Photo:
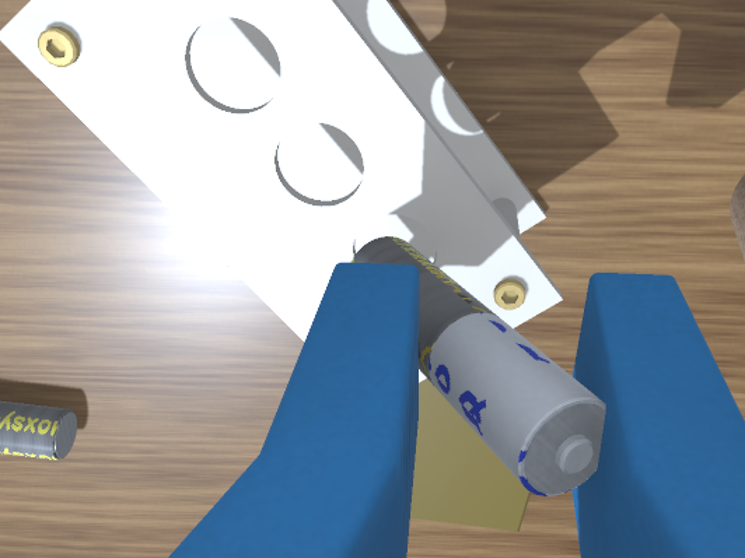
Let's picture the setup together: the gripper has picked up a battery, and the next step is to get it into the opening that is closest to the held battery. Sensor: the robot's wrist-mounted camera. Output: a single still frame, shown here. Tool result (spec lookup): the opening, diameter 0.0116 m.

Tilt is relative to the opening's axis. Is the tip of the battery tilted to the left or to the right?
The tip is tilted to the left.
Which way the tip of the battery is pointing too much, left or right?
It points too much to the left.
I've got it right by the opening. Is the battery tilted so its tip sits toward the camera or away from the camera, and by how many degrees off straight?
Tip away from the camera, 11.6°
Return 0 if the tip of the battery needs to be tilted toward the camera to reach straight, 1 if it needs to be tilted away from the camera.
0
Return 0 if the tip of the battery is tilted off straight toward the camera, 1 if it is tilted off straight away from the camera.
1
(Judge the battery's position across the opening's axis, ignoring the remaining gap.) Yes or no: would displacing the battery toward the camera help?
Yes
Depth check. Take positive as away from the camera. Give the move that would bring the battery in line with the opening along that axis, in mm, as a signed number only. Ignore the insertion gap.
-2.0
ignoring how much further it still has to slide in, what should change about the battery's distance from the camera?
make it closer
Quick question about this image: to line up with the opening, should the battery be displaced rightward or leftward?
It should be displaced rightward.
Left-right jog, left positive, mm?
-1.1 mm
